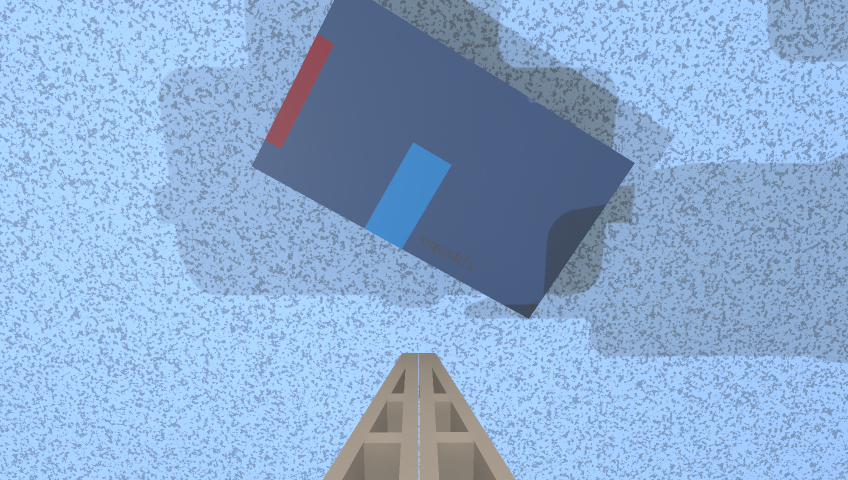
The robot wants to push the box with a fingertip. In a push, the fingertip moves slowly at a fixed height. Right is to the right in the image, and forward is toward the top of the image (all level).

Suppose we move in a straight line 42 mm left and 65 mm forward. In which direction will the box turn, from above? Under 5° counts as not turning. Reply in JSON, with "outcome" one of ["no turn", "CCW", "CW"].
{"outcome": "CW"}

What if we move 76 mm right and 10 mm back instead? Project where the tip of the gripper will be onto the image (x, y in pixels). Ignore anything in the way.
[683, 388]
